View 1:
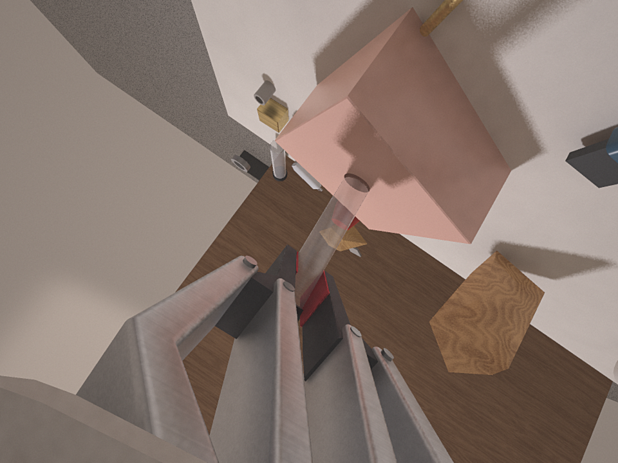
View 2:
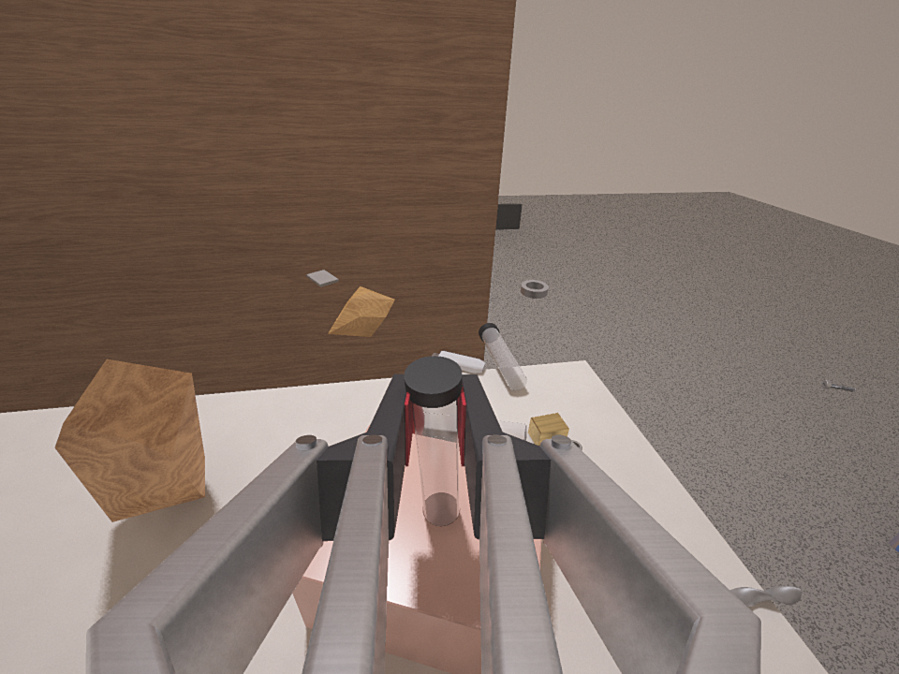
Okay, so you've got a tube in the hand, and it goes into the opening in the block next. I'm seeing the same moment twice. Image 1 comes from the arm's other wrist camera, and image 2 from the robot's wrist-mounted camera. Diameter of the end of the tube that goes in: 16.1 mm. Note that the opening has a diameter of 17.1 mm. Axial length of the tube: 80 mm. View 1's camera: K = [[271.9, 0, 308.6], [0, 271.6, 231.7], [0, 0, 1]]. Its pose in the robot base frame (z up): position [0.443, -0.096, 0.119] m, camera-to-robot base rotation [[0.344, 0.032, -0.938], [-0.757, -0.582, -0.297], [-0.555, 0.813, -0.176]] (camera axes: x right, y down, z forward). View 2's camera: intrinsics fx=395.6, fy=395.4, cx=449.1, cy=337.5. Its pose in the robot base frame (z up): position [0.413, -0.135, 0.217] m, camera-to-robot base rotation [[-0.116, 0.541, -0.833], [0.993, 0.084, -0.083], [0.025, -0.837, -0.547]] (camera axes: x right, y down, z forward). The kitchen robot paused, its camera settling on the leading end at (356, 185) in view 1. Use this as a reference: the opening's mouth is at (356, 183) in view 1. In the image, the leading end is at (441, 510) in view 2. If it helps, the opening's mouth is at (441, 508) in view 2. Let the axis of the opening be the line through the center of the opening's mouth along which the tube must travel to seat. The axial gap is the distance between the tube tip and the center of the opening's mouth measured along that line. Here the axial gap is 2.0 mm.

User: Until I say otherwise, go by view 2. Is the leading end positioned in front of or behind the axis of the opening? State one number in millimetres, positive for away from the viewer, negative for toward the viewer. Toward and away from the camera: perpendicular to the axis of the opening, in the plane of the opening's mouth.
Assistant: -2.0
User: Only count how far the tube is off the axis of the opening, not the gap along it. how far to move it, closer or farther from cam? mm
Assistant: farther, 2.0 mm
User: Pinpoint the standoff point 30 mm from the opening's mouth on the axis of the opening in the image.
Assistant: (442, 465)
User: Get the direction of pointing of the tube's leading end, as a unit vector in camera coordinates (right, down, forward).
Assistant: [0.02, 0.82, 0.58]
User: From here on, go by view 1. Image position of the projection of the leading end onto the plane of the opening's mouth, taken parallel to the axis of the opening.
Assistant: (358, 182)
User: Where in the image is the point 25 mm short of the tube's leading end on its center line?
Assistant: (334, 221)
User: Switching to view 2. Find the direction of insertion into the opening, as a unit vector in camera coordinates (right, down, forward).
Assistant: [-0.03, 0.84, 0.55]
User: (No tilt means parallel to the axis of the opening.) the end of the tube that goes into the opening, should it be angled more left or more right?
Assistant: left
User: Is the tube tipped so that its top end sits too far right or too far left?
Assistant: left
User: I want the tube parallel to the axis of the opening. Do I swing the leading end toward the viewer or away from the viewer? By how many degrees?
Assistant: toward, 2°
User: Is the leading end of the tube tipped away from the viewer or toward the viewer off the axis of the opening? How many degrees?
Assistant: away, 2°
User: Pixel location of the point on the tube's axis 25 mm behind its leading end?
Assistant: (439, 475)
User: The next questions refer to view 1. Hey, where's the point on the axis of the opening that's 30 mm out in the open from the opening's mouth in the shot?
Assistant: (328, 225)
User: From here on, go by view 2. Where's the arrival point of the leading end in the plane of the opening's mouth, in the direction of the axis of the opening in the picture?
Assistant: (441, 512)
